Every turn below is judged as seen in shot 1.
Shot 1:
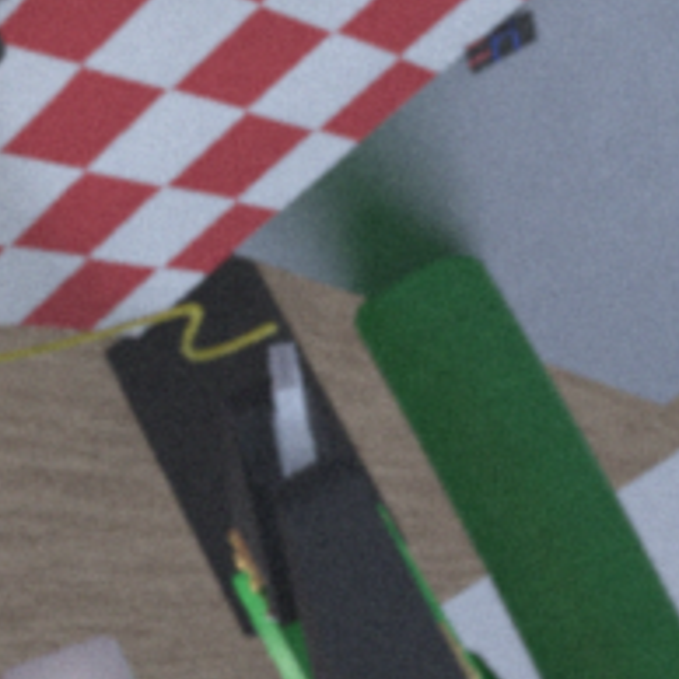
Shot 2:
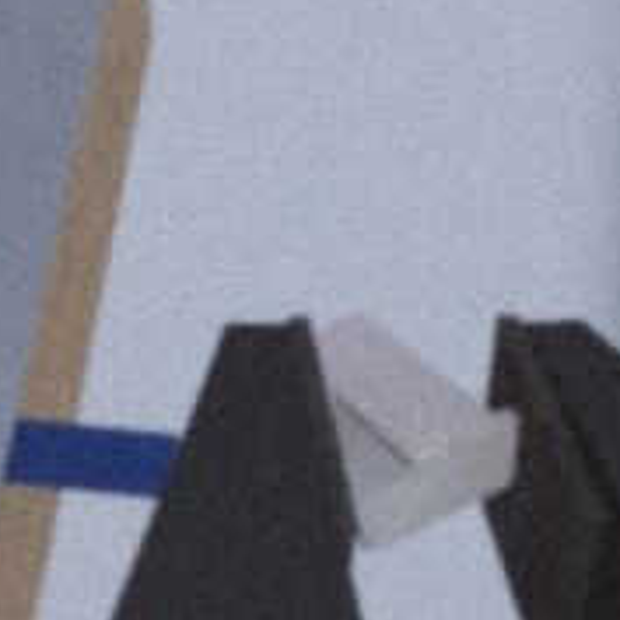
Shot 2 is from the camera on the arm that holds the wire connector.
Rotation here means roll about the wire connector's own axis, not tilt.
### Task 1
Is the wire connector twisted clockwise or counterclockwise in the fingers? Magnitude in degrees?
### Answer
clockwise, 21 degrees
